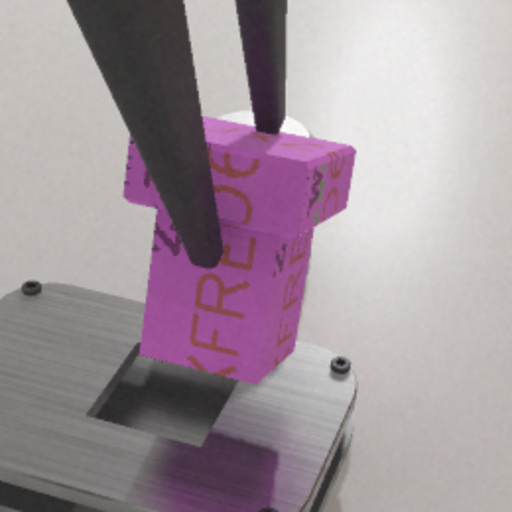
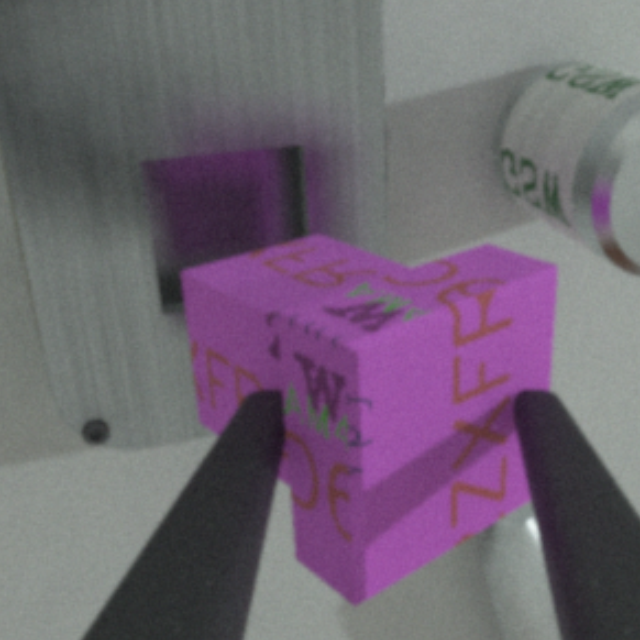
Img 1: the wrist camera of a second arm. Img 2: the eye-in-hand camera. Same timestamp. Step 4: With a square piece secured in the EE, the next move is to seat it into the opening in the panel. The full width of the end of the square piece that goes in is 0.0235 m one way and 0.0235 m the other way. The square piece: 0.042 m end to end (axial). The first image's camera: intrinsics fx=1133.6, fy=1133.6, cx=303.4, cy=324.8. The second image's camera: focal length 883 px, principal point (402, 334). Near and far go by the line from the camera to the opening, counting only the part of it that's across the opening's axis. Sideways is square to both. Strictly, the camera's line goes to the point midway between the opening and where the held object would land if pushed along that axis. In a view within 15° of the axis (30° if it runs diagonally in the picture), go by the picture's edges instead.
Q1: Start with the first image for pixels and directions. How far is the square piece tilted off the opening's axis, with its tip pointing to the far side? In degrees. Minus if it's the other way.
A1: -21

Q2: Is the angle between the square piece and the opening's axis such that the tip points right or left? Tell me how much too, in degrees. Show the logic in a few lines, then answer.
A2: Tip at (219, 352)
30 mm back along its center line: (240, 202)
If it were straight, that would be at (220, 224)
The difference has a component of 23.1 px right
At about 5.48 px/mm, that's 23.1 / 5.48 = 4.2 mm
Its rear end leans asin(4.2 / 30) = 8° that way, so its tip points left
Final answer: Left, 8°

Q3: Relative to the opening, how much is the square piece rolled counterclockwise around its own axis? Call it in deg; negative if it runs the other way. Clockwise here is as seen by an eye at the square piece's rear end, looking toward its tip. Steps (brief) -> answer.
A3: Across its tip, its midline runs from (164, 339) to (276, 367)
Matched to the opening, that would run from (163, 339) to (276, 366)
So it's rolled about 1° clockwise
Final answer: -1
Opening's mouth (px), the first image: (167, 391)
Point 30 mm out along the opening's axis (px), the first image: (163, 272)
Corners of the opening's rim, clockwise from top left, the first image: (137, 341), (245, 369), (200, 447), (85, 415)
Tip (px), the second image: (260, 326)
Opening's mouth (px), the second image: (232, 230)
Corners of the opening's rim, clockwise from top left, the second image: (139, 160), (303, 144), (313, 292), (162, 314)
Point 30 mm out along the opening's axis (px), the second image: (273, 301)
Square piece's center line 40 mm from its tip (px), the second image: (450, 426)
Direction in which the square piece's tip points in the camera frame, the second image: [-0.67, -0.30, 0.68]
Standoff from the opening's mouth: 13.1 mm
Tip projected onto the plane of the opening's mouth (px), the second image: (244, 295)
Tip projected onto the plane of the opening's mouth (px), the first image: (219, 402)

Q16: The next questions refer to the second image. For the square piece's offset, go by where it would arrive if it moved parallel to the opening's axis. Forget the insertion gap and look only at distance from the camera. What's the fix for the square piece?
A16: Move it toward the camera.

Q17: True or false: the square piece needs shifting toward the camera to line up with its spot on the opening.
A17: True
